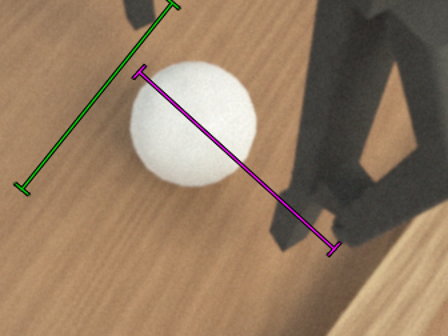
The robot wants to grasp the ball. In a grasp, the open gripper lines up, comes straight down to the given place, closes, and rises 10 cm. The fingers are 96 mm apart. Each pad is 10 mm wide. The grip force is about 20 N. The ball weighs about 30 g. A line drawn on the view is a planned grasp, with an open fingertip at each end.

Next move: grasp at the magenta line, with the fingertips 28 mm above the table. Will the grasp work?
Yes.
